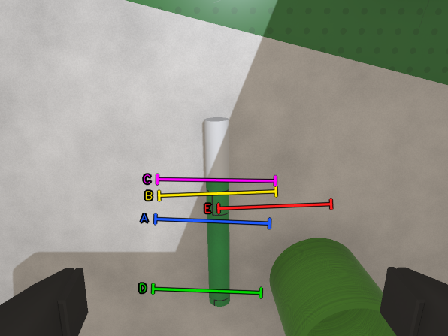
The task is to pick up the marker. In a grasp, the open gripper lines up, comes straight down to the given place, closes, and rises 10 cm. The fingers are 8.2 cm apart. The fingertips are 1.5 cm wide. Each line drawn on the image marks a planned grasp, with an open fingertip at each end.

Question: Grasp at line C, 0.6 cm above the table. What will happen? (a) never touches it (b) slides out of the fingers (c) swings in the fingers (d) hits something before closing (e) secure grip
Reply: e
